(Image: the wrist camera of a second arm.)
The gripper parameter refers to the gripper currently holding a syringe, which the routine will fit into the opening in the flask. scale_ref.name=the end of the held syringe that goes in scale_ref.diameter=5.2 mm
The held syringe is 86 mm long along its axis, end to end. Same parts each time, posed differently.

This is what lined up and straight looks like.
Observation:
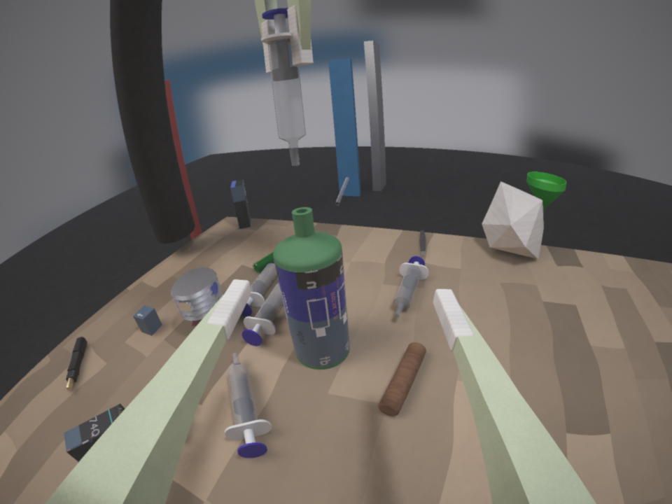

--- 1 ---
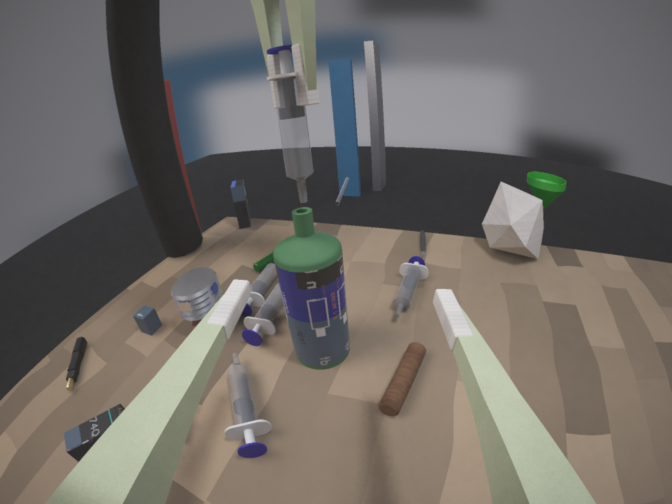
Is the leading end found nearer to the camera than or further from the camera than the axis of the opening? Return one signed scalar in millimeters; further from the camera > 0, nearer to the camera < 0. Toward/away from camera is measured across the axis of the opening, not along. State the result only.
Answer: -3
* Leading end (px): (303, 201)
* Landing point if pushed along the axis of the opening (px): (305, 212)

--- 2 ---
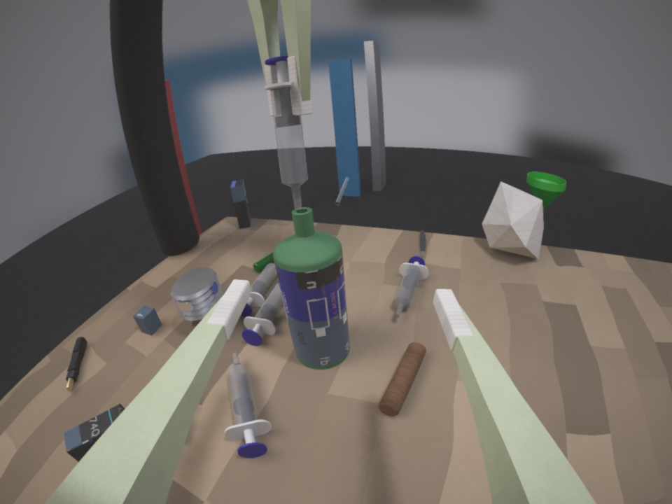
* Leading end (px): (298, 208)
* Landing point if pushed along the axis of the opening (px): (298, 211)
